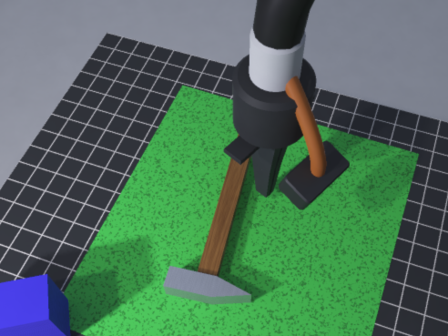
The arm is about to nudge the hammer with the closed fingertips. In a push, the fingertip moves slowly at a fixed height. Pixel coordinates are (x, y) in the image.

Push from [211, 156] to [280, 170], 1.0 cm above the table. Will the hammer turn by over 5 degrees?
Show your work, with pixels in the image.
In the image, it goes mostly right.
The center of mass is at [205, 272].
The push's line passes above the center of mass.
Pushing right, above the center of mass, turns it clockwise.
Answer: Yes.
